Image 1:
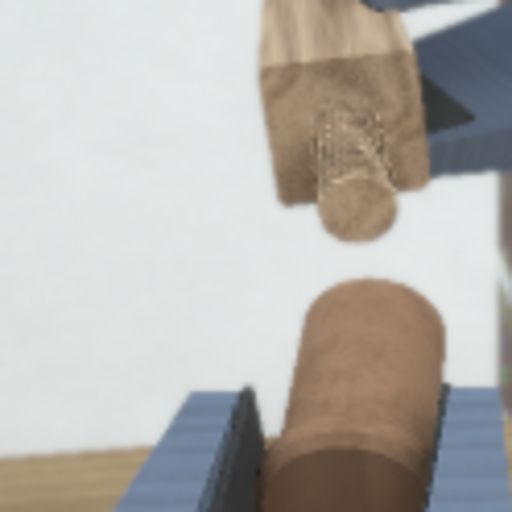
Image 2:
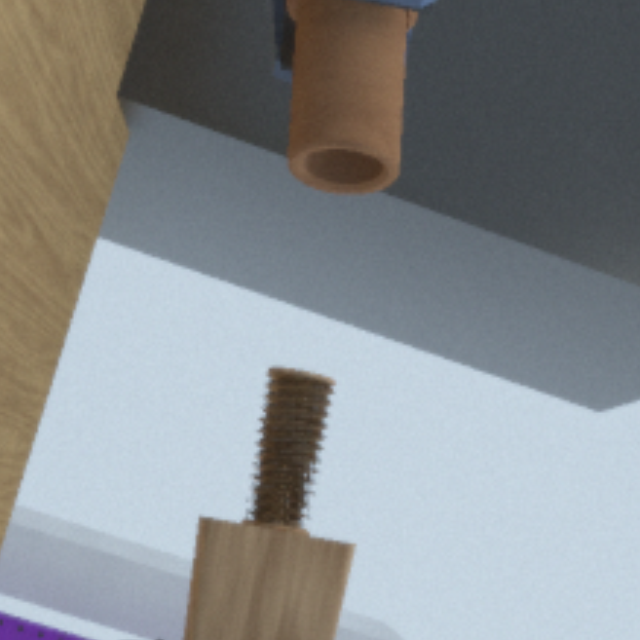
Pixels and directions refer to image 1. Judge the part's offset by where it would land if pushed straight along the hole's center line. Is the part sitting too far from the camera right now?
Yes
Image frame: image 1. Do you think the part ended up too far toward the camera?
No
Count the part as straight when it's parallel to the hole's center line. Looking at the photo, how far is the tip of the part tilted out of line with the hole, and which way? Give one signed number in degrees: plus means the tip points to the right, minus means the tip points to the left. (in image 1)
9°
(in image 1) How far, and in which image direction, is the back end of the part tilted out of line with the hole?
9° to the left
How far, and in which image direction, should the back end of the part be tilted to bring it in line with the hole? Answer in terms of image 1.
9° to the right
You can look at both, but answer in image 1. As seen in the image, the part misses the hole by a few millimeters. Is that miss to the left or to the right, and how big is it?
To the left, 4.1 mm
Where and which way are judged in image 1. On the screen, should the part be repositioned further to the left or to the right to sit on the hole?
It should be repositioned further to the right.
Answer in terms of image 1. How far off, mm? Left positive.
4.1 mm
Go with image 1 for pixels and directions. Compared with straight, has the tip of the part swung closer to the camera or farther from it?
closer
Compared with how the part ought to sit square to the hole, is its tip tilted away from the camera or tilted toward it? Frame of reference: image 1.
Toward it
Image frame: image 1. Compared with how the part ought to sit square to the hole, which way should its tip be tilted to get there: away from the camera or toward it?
Away from the camera
